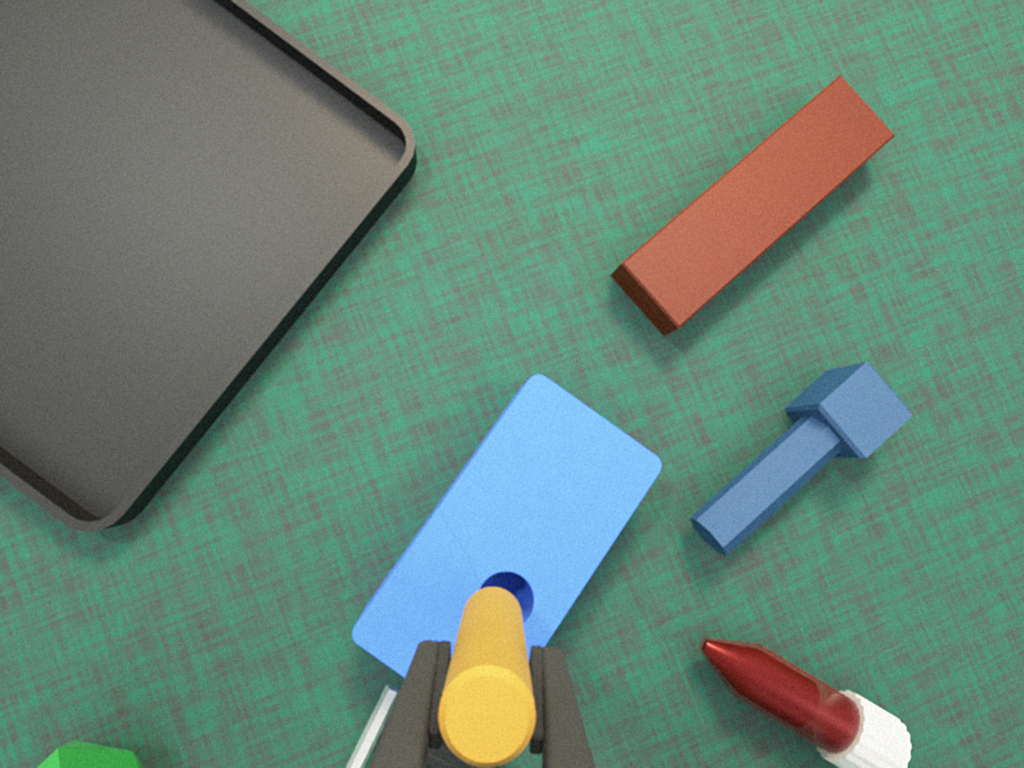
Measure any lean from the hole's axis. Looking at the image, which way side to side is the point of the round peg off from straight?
Right

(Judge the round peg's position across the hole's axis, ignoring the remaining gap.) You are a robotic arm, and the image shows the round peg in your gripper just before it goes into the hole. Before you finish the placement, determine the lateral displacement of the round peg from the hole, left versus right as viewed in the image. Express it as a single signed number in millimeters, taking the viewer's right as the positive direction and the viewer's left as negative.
-4 mm

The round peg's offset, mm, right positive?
-4 mm

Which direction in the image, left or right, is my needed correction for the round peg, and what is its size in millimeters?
Right, 4 mm

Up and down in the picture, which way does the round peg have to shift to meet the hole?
Up
